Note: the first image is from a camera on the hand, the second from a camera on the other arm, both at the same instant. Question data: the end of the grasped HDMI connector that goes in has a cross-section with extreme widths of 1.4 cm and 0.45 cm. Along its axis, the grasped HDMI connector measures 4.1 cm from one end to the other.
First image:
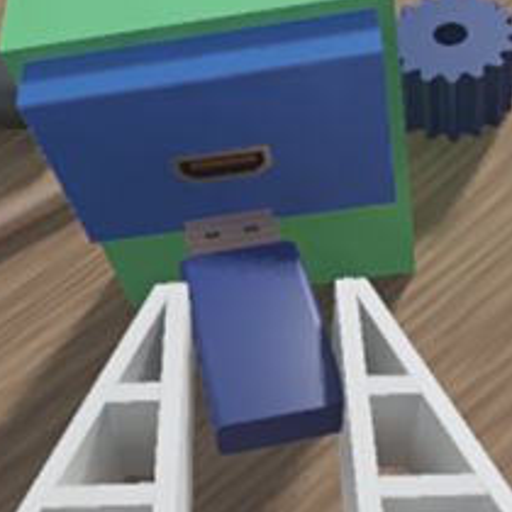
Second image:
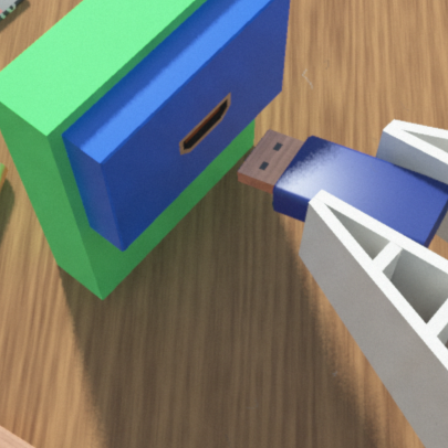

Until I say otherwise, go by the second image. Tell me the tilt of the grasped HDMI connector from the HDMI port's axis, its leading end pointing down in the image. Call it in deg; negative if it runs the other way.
+13.6
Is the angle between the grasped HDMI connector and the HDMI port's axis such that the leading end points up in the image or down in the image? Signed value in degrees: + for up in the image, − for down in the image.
-13.6
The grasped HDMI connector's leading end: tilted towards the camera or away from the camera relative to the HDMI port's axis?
away
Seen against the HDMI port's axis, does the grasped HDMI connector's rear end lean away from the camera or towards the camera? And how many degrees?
towards, 1.6 degrees
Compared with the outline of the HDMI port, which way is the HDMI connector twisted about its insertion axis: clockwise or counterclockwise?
It's twisted clockwise.
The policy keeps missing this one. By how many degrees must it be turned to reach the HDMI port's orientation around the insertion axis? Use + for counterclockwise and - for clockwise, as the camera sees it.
9.2°
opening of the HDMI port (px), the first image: [222, 165]
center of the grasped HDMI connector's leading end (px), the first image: [227, 224]
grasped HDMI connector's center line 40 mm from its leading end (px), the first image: [282, 425]
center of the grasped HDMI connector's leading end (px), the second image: [252, 157]
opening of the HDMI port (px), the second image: [205, 126]
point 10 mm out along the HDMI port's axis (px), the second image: [242, 152]
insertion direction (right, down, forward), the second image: [-0.78, -0.58, 0.24]
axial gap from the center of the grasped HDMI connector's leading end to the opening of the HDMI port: 12.3 mm
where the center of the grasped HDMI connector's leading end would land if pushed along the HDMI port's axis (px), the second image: [207, 125]
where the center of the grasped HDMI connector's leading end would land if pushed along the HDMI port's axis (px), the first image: [227, 166]
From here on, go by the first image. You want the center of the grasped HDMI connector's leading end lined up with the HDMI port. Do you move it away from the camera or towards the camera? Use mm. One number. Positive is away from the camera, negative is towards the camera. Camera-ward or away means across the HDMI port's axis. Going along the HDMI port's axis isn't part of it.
-0.2
